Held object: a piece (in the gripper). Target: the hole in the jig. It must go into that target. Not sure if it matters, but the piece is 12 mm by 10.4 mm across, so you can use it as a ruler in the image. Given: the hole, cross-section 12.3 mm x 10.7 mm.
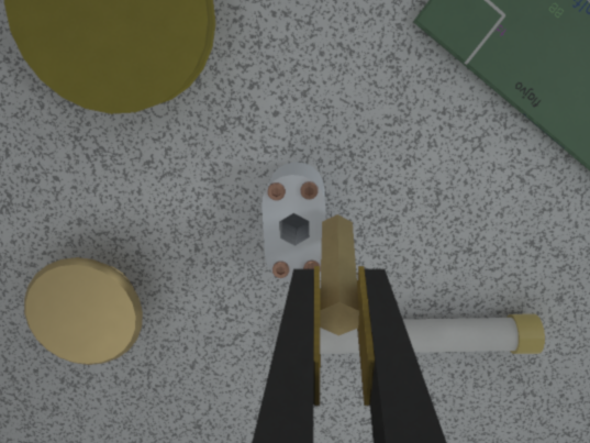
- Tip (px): (337, 229)
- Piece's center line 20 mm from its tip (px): (337, 264)
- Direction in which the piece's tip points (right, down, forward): [0.02, -0.52, 0.85]
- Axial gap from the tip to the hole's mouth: 7 mm
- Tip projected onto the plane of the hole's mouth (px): (336, 223)
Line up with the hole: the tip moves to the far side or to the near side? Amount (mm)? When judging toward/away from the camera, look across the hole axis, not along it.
2 mm to the far side
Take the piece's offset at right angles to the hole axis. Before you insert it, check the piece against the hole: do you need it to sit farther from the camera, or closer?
Farther
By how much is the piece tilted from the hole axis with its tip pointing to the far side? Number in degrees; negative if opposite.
-15
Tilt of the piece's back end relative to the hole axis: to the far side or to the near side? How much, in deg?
15° to the far side
